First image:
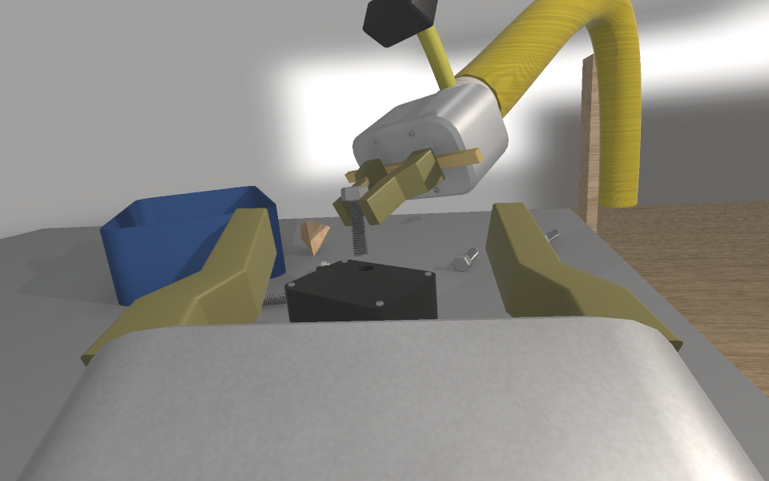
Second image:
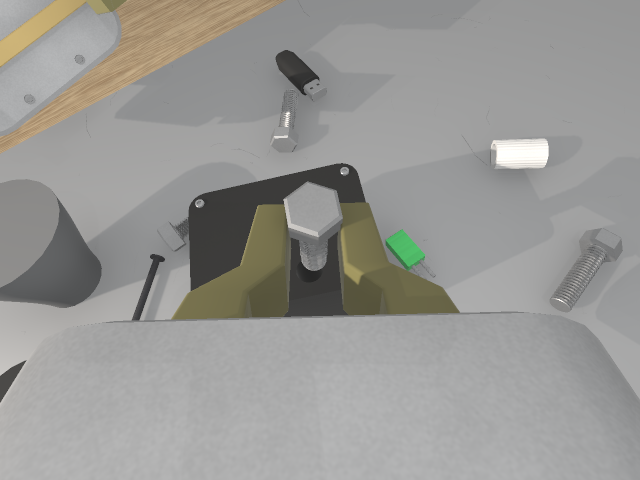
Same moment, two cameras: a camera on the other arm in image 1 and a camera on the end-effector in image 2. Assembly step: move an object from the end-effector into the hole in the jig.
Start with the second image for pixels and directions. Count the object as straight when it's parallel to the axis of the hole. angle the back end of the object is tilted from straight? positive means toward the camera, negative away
+8°
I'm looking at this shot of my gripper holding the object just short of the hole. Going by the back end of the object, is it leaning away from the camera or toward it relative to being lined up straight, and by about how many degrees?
Toward the camera, 8°
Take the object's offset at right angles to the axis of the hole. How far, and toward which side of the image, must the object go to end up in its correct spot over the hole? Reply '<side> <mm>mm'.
left 3.1mm
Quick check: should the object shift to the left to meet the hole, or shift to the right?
It should shift to the left.
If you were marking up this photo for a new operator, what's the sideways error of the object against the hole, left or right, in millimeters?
Right, 3.1 mm
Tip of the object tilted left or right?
Left
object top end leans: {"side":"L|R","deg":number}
{"side":"R","deg":5}
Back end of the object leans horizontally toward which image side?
Right
